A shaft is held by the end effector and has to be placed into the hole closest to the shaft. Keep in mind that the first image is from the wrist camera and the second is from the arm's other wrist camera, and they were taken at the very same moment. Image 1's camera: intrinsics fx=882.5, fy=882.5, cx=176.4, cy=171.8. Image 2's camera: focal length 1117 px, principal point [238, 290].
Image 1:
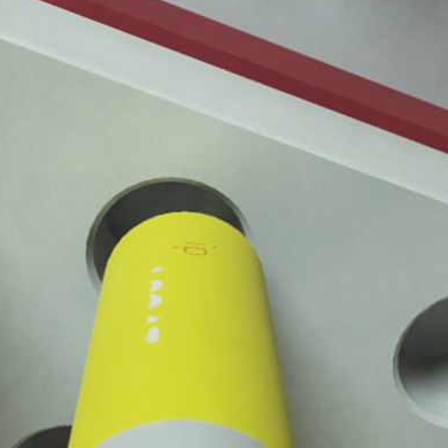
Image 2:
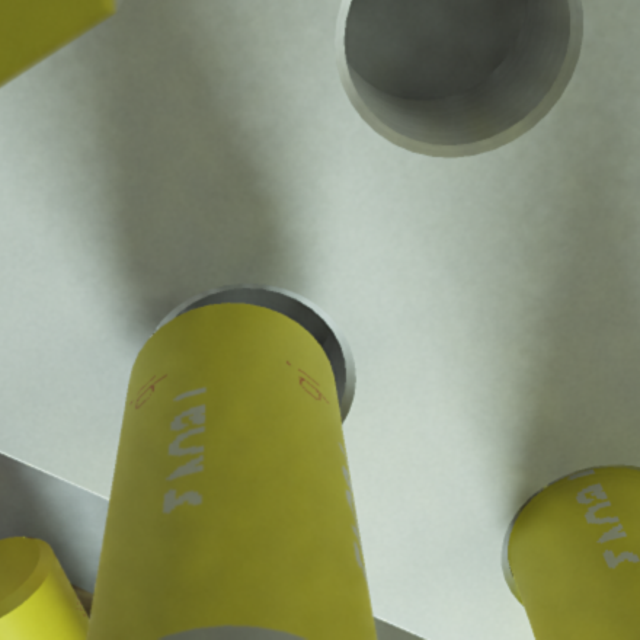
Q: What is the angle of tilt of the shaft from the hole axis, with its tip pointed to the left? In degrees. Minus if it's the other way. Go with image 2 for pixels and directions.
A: 0.5
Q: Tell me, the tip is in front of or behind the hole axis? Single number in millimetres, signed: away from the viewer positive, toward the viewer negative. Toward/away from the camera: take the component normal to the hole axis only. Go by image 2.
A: -2
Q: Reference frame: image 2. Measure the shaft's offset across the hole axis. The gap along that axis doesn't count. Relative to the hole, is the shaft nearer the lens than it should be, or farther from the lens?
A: Nearer
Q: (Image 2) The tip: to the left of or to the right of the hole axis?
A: left
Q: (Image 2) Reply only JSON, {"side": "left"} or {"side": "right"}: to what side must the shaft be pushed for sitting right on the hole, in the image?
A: {"side": "right"}
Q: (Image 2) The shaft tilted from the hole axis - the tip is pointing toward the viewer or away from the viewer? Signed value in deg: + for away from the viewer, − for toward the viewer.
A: -1.5
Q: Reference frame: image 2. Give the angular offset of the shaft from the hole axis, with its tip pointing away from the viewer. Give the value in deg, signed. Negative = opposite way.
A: -1.5
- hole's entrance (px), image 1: [170, 256]
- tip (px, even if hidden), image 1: [184, 281]
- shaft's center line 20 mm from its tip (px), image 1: [183, 342]
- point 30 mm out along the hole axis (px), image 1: [168, 350]
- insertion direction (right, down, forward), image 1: [0.00, -0.35, 0.94]
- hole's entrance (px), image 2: [247, 382]
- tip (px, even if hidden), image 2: [231, 387]
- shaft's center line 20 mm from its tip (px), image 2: [231, 478]
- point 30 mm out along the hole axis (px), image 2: [248, 514]
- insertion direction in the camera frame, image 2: [0.00, -0.41, 0.91]
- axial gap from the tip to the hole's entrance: 5 mm
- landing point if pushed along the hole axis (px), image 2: [232, 367]
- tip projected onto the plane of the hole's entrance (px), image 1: [184, 267]
